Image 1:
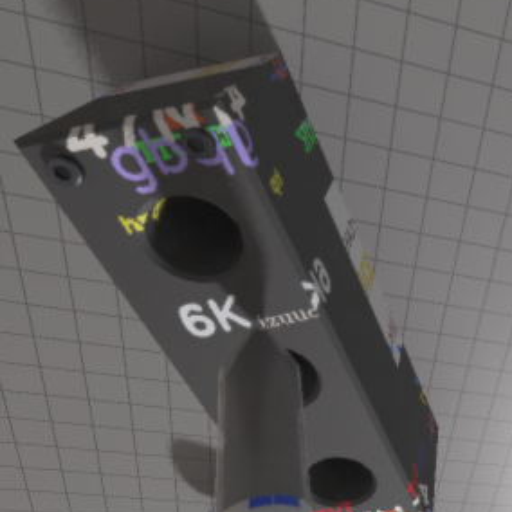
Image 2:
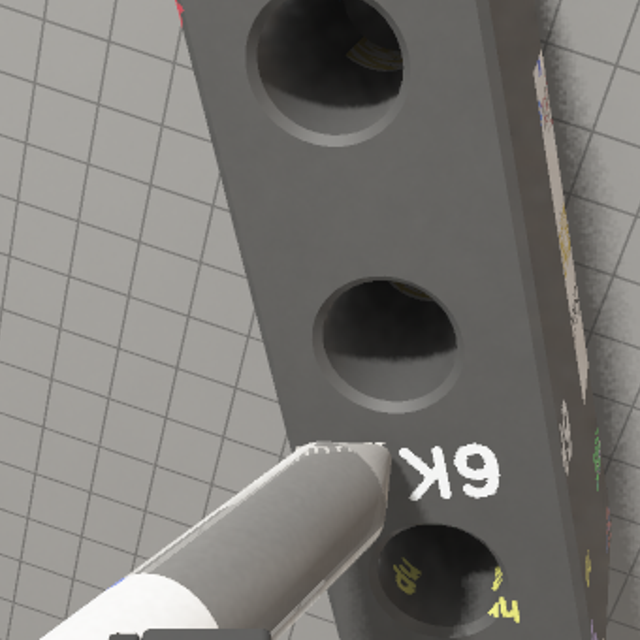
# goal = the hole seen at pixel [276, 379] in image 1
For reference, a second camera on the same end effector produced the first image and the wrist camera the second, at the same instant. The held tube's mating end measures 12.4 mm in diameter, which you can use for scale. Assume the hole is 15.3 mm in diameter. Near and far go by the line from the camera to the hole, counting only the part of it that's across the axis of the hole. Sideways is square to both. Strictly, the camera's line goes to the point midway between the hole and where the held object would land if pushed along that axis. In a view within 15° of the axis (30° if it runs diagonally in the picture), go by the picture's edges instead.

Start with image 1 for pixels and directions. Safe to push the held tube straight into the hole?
Not yet. Swing the held tube's rear end 17° to the left, pivoting on its leading end. Move the held tube 6.4 mm to the right and 11.6 mm away from the viewer. Then slide it straight in.
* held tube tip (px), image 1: x=259, y=331
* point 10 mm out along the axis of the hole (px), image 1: x=262, y=413
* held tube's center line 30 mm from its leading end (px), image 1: x=263, y=463
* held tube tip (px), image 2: x=379, y=457
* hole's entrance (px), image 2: x=387, y=346
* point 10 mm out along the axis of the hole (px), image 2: x=366, y=394
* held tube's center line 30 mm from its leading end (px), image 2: x=230, y=586
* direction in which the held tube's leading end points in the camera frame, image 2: [0.36, -0.16, 0.92]
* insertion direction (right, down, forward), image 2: [0.14, -0.36, 0.92]
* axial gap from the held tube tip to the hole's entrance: 2.0 mm
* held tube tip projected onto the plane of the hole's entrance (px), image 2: x=382, y=447
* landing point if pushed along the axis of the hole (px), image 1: x=262, y=325
